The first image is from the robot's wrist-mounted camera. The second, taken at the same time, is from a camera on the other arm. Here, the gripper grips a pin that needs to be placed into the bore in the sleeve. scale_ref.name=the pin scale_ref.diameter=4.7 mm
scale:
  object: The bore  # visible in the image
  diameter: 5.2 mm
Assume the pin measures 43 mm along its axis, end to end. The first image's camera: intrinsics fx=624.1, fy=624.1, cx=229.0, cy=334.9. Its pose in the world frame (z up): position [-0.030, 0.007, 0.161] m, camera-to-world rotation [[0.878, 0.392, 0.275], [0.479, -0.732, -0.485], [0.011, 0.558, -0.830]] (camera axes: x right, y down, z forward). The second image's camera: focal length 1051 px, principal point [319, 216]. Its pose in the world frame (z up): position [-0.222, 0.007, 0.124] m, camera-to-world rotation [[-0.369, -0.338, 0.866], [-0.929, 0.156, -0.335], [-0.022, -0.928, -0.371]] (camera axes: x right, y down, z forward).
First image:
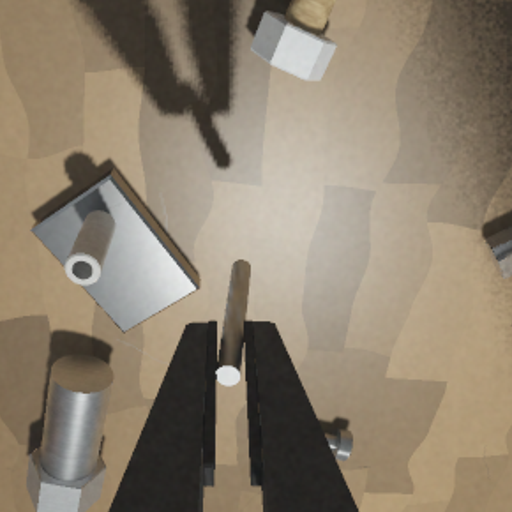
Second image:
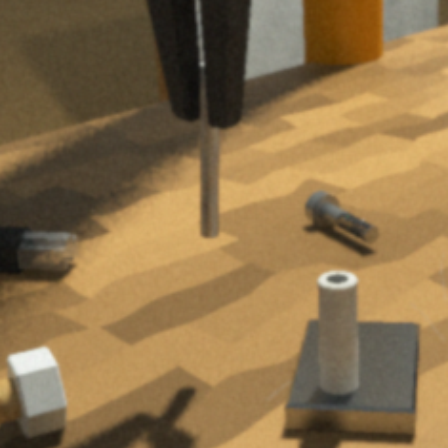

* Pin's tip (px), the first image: [241, 268]
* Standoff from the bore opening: 1.3 mm
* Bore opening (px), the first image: [82, 270]
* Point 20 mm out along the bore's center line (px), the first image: [65, 312]
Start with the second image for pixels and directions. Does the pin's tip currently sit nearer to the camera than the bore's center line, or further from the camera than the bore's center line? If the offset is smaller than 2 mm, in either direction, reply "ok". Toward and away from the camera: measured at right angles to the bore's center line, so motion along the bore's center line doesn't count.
Further
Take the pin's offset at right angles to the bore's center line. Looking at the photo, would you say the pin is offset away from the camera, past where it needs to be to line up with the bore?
Yes
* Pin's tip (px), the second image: [209, 234]
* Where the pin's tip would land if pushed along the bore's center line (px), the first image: [241, 265]
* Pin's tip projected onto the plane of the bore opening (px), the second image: [209, 239]
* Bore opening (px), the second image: [337, 278]
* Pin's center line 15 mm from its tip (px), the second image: [209, 177]
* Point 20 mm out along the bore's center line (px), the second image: [336, 195]
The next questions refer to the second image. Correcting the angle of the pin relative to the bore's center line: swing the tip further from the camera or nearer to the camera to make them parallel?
Nearer
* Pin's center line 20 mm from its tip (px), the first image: [236, 311]
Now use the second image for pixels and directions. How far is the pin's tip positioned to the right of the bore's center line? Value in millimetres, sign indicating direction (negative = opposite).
-29.4
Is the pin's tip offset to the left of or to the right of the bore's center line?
Left
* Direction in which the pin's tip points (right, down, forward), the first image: [0.08, -0.56, 0.82]
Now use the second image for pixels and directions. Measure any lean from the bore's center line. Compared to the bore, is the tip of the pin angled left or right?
Left.
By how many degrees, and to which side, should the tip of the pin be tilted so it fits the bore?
3.8° to the right
